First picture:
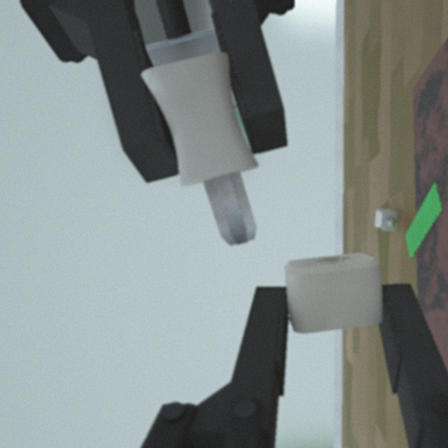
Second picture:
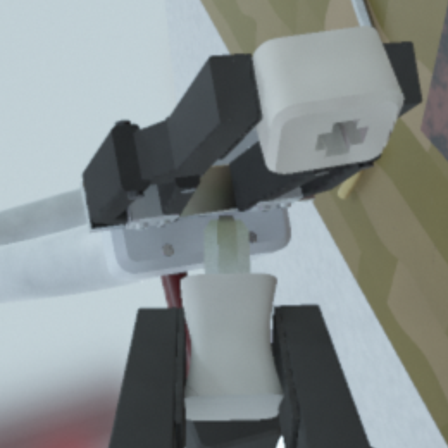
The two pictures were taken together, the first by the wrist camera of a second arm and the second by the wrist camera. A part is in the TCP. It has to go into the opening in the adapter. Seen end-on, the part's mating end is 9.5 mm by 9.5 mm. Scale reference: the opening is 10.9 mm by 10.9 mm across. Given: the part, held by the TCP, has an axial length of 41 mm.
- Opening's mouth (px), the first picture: [334, 259]
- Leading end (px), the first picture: [242, 242]
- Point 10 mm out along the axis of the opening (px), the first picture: [331, 226]
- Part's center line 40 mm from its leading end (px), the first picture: [190, 77]
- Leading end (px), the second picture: [225, 222]
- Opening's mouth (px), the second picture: [341, 138]
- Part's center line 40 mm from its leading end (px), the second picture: [232, 404]
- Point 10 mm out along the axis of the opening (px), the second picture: [354, 177]
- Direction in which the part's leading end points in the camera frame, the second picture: [-0.03, -0.94, 0.34]
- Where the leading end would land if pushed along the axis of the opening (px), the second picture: [217, 189]
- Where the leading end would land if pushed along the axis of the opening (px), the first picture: [247, 274]

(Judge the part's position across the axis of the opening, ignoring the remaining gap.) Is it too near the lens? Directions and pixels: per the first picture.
Yes

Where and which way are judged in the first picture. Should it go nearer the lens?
No

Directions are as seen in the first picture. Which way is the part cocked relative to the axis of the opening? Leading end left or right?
Right

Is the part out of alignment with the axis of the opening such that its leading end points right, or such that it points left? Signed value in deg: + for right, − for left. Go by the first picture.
10

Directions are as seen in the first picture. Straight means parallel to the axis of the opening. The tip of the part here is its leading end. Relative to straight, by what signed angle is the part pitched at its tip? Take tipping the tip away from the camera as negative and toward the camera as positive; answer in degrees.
-4°

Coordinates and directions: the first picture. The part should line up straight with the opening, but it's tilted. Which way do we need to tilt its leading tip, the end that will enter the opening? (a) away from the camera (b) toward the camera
b

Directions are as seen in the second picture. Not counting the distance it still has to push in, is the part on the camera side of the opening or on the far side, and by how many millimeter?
On the far side, 3.3 mm.

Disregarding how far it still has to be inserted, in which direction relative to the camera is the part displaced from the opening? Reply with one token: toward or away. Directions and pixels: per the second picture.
away
